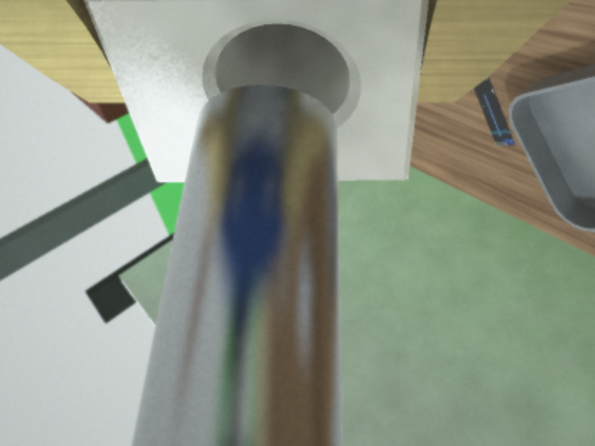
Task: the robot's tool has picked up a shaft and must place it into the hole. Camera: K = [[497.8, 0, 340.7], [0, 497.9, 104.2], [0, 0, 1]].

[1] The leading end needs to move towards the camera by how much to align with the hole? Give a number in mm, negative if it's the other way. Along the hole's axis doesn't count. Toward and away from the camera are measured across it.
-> 1.7

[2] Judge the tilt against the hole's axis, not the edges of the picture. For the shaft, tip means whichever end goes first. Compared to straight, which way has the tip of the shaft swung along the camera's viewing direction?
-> Toward the camera

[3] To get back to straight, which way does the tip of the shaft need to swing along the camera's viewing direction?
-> Away from the camera

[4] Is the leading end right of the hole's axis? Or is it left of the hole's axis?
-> left

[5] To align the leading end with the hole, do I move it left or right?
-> right

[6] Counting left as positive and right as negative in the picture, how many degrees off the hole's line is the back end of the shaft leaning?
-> -3.0°

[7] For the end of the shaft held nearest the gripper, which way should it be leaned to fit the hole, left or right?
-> left
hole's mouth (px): [282, 87]
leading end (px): [268, 130]
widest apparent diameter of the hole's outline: 137 px
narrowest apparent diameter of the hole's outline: 104 px
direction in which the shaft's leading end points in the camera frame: [-0.02, -0.78, 0.63]
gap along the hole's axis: 9.6 mm
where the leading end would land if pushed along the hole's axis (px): [273, 93]
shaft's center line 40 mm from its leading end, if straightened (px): [228, 382]
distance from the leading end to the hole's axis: 2.2 mm
